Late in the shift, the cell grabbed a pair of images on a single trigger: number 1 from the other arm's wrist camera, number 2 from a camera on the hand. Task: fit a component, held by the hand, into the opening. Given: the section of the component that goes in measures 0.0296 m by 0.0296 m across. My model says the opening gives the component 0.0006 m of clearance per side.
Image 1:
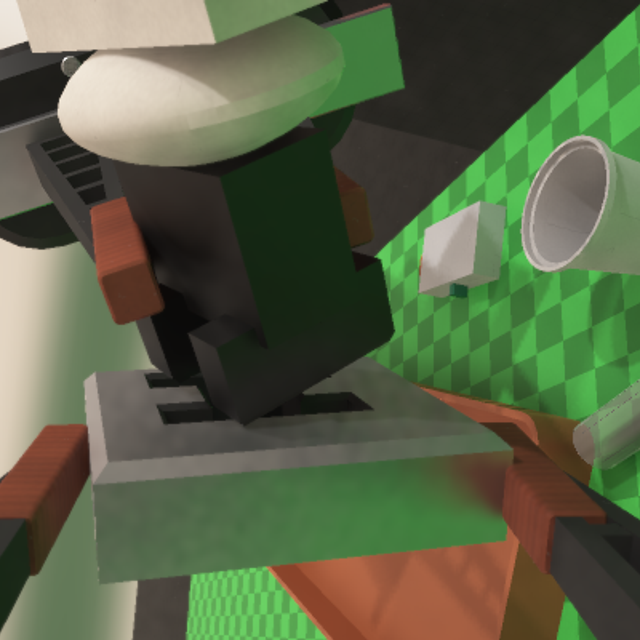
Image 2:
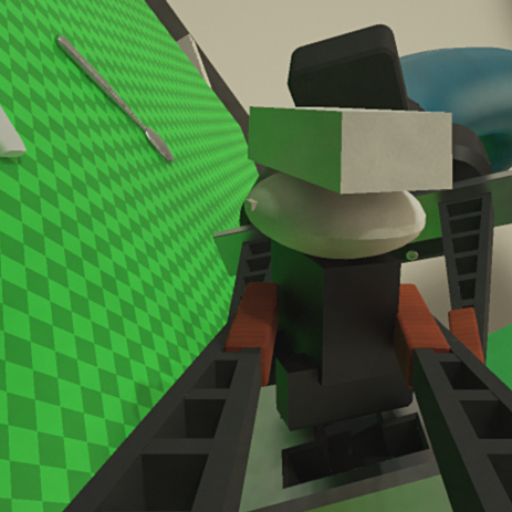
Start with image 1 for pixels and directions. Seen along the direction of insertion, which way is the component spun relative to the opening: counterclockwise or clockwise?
It's spun counterclockwise.

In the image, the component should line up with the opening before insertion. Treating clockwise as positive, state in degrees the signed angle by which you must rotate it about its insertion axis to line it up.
+18.5°

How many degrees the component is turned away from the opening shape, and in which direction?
18.5° counterclockwise

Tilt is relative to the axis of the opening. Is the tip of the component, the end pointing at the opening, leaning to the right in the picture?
Yes

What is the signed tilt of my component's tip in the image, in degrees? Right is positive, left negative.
14.3°

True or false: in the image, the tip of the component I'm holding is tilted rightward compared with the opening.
True

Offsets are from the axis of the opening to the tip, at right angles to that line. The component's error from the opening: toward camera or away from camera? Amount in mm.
Toward camera, 2.8 mm.

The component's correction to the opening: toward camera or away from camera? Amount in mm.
Away from camera, 2.8 mm.

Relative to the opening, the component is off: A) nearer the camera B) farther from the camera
A

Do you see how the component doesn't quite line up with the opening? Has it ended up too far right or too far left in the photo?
It's ended up too far right.

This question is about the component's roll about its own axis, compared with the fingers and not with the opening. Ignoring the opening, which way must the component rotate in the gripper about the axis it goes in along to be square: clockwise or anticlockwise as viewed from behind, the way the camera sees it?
clockwise

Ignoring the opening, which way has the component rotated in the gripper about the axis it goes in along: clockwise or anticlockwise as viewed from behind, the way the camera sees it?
anticlockwise

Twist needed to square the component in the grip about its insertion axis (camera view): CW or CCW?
CW

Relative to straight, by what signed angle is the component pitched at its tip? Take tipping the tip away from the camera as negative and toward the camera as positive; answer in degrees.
-16.2°
